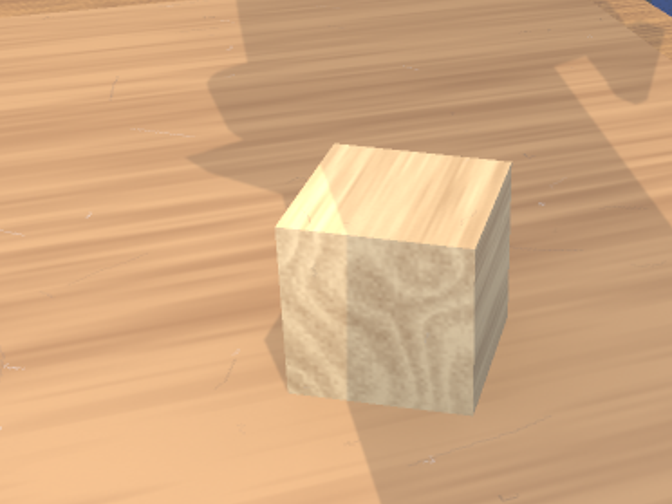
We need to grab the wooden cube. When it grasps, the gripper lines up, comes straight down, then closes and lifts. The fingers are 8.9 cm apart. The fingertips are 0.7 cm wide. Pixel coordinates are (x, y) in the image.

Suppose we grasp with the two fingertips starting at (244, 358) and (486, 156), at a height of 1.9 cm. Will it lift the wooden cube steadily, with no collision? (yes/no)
yes
